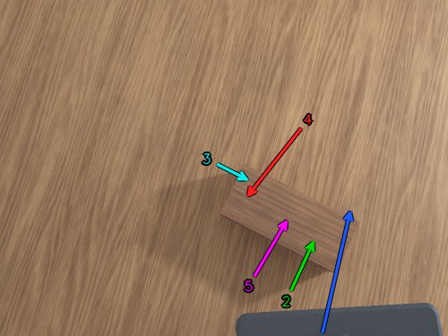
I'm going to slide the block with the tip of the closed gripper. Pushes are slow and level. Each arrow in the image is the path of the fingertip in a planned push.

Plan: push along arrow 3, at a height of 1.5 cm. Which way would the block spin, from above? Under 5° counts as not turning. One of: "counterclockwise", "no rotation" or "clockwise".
no rotation
